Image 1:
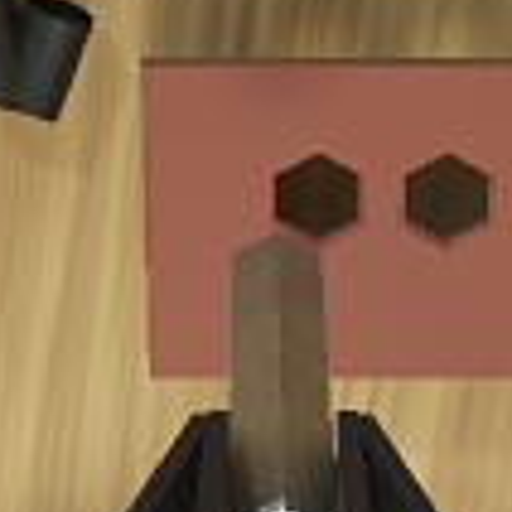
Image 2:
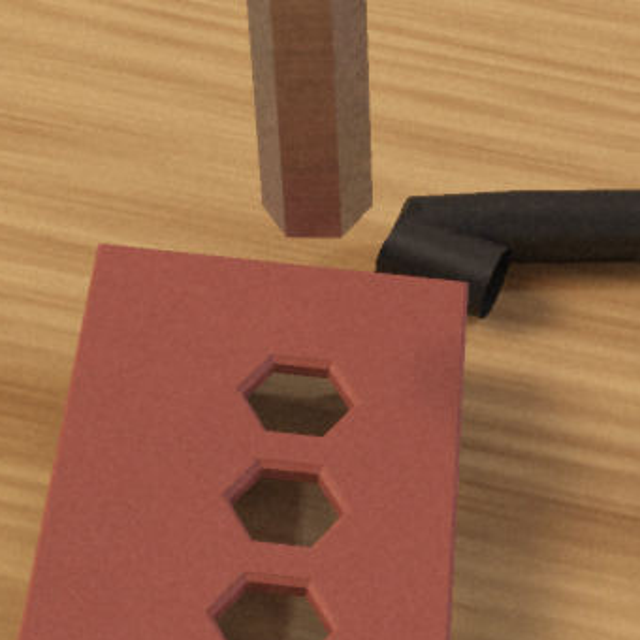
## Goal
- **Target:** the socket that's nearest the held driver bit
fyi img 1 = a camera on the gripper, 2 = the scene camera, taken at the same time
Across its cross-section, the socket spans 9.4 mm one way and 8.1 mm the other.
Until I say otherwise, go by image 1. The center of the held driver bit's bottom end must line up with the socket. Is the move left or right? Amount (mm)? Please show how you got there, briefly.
Leading end at (276, 271), socket at (318, 200)
Gap along the axis ≈ 16.8 mm
Pushed straight in, it lands at (277, 202)
Its miss has a component of 41.2 px left
Scale that way ≈ 10.44 px/mm
Offset = 41.2 / 10.44 = 3.9 mm
Answer: Right, 3.9 mm

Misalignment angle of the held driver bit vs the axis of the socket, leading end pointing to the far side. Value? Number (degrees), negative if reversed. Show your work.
Leading end at (276, 271)
30 mm back along its center line: (281, 480)
If it were straight, that would be at (275, 435)
The difference has a component of 46.8 px to the far side
At about 12.09 px/mm, that's 46.8 / 12.09 = 3.9 mm
Its rear end leans asin(3.9 / 30) = 7° that way, so its leading end points to the near side
Answer: -7

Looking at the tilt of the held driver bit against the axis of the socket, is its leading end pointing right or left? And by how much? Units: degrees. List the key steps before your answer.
Leading end at (276, 271)
30 mm back along its center line: (281, 480)
If it were straight, that would be at (275, 435)
The difference has a component of 5.4 px right
At about 13.69 px/mm, that's 5.4 / 13.69 = 0.4 mm
Its rear end leans asin(0.4 / 30) = 1° that way, so its leading end points left
Answer: Left, 1°

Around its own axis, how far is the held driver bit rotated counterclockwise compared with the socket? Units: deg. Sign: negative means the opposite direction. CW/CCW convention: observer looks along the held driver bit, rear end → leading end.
0
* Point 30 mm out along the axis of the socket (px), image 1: (324, 334)
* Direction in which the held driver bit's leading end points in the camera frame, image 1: [-0.02, -0.48, 0.88]
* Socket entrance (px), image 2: (298, 395)
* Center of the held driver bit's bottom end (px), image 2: (317, 210)
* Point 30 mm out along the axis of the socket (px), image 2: (332, 108)
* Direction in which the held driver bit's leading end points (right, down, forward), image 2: [0.10, 0.66, 0.75]
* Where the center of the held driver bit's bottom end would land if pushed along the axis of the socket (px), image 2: (300, 362)

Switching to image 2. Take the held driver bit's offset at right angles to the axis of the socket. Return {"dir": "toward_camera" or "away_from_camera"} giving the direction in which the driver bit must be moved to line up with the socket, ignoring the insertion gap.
{"dir": "toward_camera"}

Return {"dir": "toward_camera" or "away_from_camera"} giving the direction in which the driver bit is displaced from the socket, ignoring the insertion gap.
{"dir": "away_from_camera"}
